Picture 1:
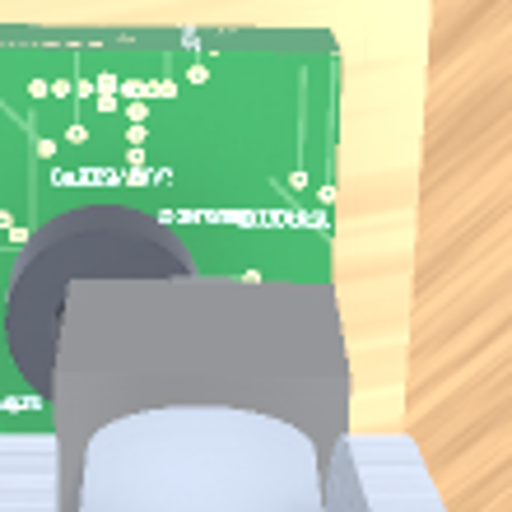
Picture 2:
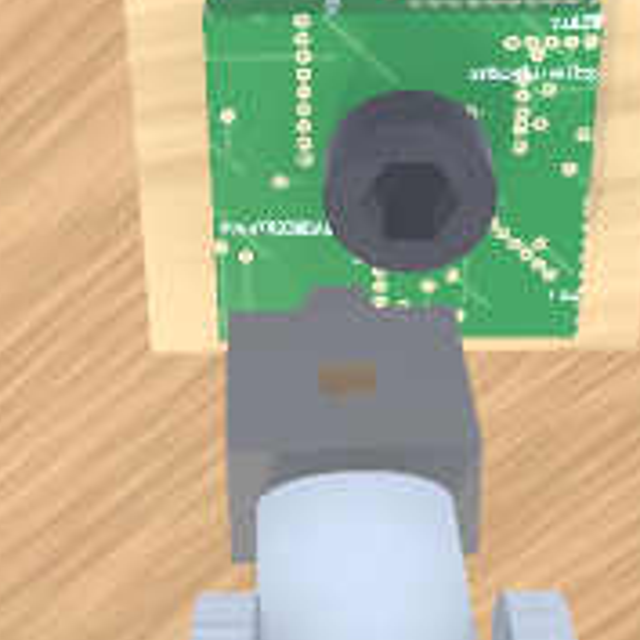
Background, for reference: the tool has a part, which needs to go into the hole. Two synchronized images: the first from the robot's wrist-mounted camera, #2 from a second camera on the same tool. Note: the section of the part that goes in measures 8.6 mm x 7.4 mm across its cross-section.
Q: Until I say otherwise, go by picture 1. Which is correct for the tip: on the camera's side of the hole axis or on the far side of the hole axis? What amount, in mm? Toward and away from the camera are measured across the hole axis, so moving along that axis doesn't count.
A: Camera's side, 4 mm
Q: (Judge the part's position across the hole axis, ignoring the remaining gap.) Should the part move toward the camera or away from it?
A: away
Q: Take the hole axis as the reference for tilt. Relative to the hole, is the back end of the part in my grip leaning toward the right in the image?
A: No
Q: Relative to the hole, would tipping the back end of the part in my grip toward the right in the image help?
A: Yes
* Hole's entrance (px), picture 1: (105, 327)
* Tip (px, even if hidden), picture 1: (200, 322)
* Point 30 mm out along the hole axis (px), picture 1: (110, 478)
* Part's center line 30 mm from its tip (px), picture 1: (201, 488)
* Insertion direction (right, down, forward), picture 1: [-0.06, -0.43, 0.90]
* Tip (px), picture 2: (337, 319)
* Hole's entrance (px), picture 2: (410, 202)
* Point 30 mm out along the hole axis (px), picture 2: (428, 400)
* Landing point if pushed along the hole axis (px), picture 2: (336, 246)
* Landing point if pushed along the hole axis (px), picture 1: (192, 271)
